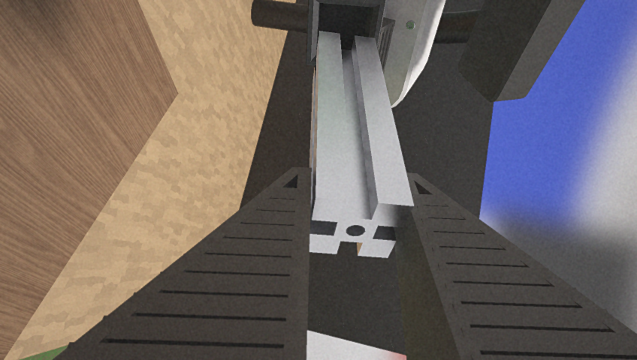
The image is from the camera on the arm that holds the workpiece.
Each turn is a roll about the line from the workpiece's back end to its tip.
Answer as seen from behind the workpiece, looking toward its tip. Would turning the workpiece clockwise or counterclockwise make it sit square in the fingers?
counterclockwise
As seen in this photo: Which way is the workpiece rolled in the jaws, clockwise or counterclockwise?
clockwise
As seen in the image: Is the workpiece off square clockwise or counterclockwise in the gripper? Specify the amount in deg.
clockwise, 3.6°
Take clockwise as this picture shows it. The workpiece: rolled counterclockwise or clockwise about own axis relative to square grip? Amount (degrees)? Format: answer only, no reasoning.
clockwise, 3.6°
